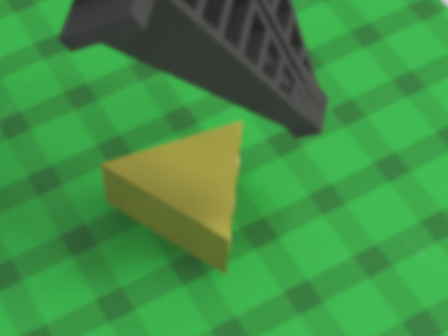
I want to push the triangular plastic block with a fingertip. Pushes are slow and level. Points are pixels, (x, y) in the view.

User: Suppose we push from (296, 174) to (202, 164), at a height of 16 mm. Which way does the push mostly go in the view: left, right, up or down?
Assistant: left

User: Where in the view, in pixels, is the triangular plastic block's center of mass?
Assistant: (190, 192)

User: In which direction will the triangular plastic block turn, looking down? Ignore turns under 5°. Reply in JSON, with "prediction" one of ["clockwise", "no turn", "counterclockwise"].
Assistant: {"prediction": "counterclockwise"}
